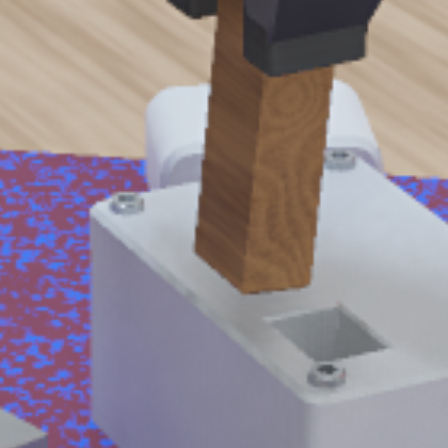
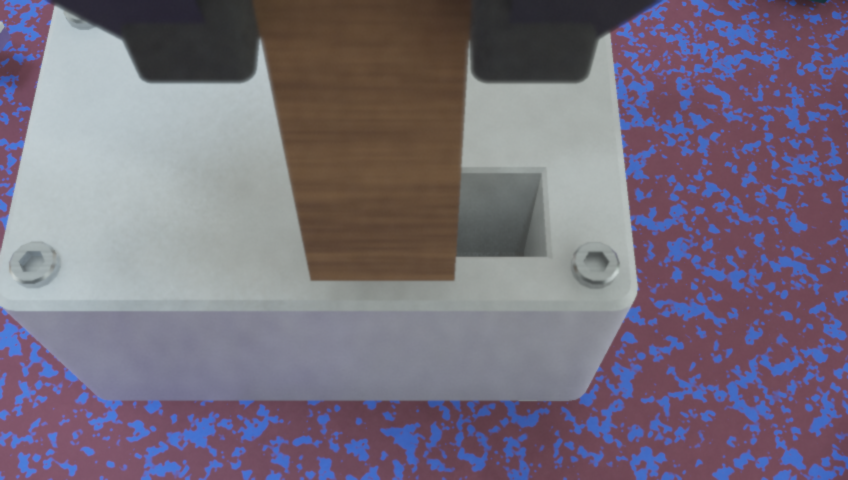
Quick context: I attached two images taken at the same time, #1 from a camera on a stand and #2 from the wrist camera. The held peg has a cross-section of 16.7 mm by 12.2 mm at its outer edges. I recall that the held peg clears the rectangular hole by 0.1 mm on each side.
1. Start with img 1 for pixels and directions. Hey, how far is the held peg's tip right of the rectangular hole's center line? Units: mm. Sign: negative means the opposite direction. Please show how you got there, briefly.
Lower end at [251, 273], rectangular hole at [328, 332]
Gap along the axis ≈ 6.6 mm
Pushed straight in, it lands at [250, 311]
Its miss has a component of 77.8 px left
Scale that way ≈ 6.37 px/mm
Offset = 77.8 / 6.37 = 12.2 mm
So: -12.2

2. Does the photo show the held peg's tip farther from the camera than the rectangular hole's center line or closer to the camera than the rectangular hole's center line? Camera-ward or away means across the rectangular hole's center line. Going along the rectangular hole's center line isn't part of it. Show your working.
Img 1: lower end at [251, 273], rectangular hole at [328, 332]
Img 2: lower end at [384, 240], rectangular hole at [479, 211]
Let g be the gap along the axis, d the offset away from img 1's camera, and s the offset to the right in img 1
s ≈ -12.2 mm
In img 1 it looks 9.0 mm out along the axis: 0.9 g + 0.44 d = 9.0
In img 2 it looks -11.0 mm across the axis (right is positive): -0.93 d + 0.36 s = -11.0
Solving: g = 6.5 mm, d = 7.1 mm
So: farther

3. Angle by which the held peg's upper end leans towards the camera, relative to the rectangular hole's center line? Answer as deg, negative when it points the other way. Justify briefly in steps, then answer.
If it were straight, the held peg would be seen about 65° from end-on
It's seen about 67° from end-on
Its upper end leans 67 - 65 = 2° farther from the camera, so its lower end points closer to the camera
So: -2

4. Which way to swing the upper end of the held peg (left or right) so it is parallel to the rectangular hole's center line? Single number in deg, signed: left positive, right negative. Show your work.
Lower end at [251, 273]
30 mm back along its center line: [269, 95]
If it were straight, that would be at [252, 97]
The difference has a component of 16.8 px right
At about 6.48 px/mm, that's 16.8 / 6.48 = 2.6 mm
Its upper end leans asin(2.6 / 30) = 5° that way, so its lower end points left
So: 5

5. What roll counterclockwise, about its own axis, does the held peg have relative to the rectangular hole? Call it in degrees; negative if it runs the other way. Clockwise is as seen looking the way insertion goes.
0

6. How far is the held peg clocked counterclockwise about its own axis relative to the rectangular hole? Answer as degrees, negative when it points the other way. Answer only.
0
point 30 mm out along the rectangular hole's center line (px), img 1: [331, 156]
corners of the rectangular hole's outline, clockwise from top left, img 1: [268, 318], [337, 303], [389, 346], [319, 362]
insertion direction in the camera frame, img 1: [0.01, 0.92, 0.39]
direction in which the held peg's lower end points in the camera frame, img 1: [-0.08, 0.93, 0.36]
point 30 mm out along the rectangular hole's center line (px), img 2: [495, 74]
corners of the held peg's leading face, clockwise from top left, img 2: [324, 204], [445, 204], [446, 278], [319, 278]
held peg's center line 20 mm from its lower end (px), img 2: [377, 138]
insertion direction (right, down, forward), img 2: [0.00, 0.44, 0.90]
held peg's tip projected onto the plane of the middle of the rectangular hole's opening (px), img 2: [385, 263]

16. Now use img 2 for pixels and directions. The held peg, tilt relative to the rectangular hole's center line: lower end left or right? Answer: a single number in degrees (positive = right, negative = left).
0

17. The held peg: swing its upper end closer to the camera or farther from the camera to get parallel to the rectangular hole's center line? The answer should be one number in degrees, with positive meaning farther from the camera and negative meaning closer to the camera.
-6

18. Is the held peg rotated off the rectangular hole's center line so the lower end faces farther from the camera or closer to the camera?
closer
